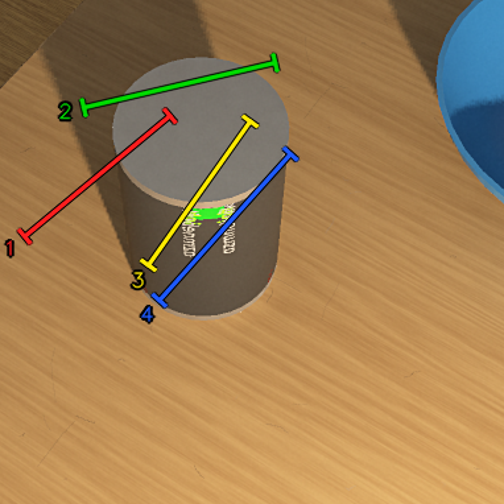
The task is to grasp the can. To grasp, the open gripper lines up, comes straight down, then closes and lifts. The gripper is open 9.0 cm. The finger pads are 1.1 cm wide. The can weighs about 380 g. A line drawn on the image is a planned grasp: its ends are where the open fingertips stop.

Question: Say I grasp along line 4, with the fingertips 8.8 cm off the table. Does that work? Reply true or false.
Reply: false
